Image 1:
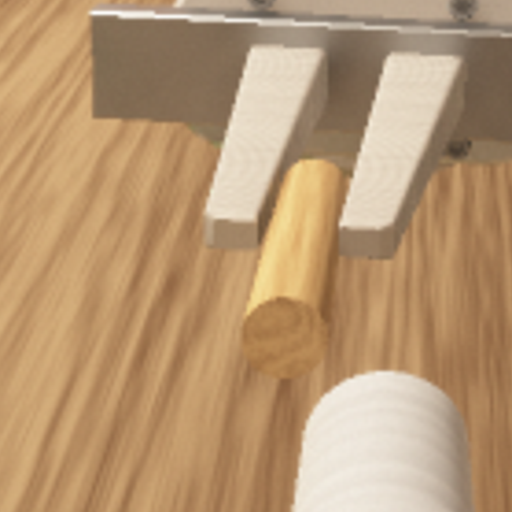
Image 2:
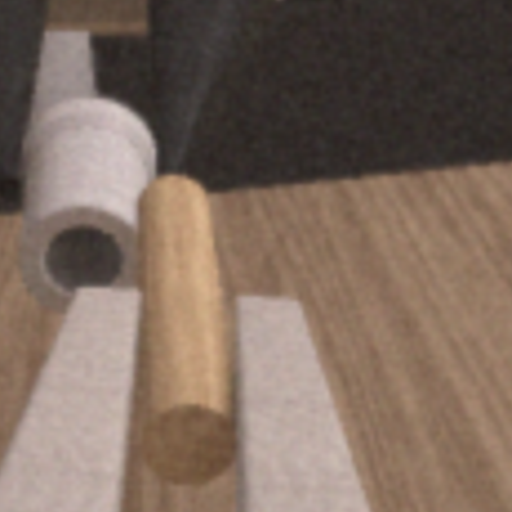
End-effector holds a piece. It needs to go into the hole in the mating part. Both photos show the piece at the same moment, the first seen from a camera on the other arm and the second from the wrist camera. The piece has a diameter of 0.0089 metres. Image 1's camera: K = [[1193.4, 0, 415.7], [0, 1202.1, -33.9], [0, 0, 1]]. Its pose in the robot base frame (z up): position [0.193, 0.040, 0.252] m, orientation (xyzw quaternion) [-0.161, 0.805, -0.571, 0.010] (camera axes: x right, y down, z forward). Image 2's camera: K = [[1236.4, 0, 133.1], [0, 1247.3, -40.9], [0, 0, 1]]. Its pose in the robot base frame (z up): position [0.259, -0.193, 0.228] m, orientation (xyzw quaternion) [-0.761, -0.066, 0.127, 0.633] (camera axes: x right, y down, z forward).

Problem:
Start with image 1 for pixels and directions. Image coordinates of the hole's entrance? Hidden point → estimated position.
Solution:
(386, 445)

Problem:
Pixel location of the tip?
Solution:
(284, 338)

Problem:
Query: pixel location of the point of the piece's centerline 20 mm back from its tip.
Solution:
(301, 254)

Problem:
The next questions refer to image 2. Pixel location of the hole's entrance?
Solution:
(83, 262)

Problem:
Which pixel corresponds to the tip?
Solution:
(171, 208)

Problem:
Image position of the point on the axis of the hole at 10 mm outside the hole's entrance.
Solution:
(81, 311)

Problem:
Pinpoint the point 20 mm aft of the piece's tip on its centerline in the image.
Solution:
(179, 308)

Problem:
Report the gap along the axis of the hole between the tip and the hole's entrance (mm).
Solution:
3.0

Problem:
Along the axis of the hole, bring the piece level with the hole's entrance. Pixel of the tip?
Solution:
(170, 195)

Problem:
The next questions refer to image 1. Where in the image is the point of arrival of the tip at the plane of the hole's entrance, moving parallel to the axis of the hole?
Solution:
(281, 353)

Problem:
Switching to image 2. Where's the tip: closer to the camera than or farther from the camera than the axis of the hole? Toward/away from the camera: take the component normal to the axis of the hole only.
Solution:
closer

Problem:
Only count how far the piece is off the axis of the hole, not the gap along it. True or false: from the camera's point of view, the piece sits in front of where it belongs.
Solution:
True
